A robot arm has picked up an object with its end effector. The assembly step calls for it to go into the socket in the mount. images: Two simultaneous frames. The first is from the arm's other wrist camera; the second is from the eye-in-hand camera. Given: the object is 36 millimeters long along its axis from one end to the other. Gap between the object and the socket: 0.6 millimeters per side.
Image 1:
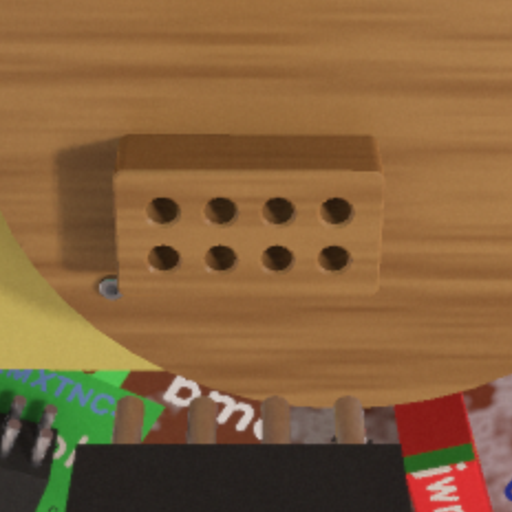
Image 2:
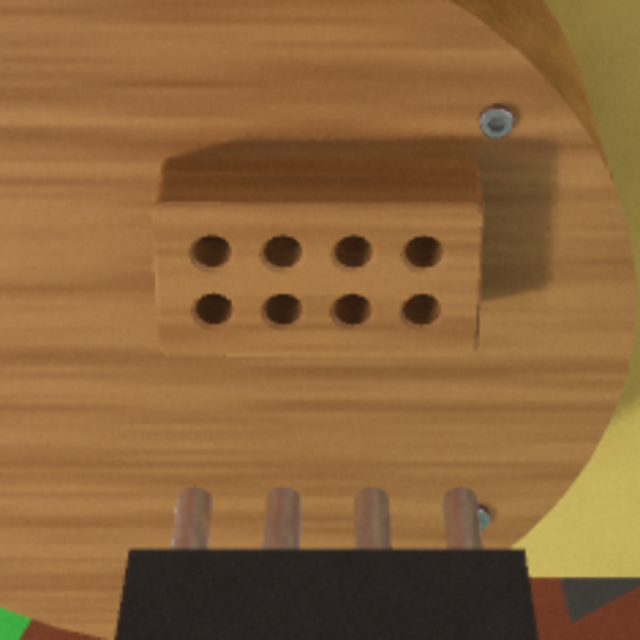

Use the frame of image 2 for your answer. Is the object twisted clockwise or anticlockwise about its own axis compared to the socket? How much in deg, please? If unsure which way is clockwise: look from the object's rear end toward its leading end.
0°

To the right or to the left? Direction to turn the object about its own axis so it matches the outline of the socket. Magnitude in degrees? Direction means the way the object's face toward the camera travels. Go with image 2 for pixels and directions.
0°

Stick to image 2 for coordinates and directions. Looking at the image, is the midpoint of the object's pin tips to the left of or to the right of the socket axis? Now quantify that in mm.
1 mm right

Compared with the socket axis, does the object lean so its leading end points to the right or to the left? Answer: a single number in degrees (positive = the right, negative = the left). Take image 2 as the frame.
0
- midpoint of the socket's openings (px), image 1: (248, 236)
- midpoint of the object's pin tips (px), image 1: (239, 434)
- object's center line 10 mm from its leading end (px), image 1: (238, 506)
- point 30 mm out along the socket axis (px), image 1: (249, 391)
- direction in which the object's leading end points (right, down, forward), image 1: [-0.01, -0.39, 0.92]
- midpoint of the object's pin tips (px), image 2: (327, 533)
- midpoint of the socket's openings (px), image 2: (318, 283)
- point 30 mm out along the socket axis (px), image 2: (315, 478)
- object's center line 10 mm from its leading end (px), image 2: (326, 624)
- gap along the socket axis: 37 mm
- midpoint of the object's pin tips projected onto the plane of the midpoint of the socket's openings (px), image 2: (328, 284)
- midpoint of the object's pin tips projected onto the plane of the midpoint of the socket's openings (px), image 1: (240, 236)

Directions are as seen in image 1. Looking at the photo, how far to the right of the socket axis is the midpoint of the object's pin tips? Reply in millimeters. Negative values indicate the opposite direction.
-1

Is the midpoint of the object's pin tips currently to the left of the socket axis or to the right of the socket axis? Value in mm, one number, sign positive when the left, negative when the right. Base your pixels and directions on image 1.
+1
